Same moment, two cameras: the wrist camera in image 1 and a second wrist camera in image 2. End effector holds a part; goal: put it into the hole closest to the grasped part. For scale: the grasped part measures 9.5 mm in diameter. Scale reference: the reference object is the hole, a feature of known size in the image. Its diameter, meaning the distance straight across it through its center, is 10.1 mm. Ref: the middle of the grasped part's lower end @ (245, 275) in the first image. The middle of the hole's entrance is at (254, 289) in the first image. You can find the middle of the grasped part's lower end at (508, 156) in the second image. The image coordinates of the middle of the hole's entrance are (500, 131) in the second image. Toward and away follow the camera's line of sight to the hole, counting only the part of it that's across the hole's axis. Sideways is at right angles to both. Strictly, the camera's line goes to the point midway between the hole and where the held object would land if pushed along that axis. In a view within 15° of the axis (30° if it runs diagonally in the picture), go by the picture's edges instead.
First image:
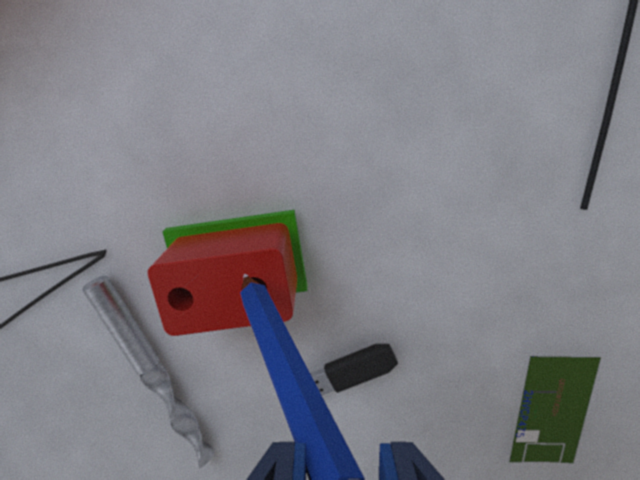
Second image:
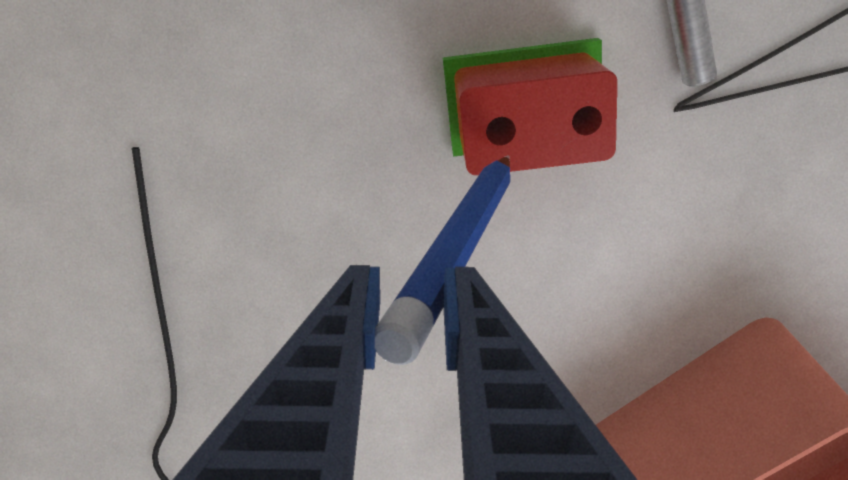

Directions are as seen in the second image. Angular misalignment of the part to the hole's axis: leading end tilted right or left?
right
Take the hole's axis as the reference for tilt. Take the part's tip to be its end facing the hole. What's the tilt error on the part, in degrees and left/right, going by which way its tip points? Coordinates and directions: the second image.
17° right
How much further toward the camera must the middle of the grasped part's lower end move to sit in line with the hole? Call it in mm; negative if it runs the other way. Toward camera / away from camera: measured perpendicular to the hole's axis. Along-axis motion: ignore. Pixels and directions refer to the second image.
7.9
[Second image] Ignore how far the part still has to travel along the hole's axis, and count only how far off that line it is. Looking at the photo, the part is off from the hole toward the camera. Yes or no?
No
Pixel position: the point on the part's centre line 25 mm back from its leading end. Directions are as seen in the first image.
(258, 304)
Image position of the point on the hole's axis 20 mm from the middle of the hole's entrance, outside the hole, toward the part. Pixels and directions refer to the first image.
(246, 314)
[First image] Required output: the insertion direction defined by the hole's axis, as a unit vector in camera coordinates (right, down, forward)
[0.00, -0.33, 0.94]
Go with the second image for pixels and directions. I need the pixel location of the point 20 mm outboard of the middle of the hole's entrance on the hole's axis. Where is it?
(508, 150)
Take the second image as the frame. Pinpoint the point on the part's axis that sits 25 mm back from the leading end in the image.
(492, 182)
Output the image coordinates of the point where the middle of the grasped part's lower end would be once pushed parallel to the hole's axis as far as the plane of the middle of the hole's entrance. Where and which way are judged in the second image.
(506, 152)
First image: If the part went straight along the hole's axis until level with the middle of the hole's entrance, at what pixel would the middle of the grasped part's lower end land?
(246, 270)
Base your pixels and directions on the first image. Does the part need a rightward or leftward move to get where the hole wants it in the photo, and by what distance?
Rightward, 5.1 mm
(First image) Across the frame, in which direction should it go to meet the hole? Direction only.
right
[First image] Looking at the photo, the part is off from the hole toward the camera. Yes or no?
Yes
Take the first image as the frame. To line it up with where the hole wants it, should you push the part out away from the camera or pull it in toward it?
Push out
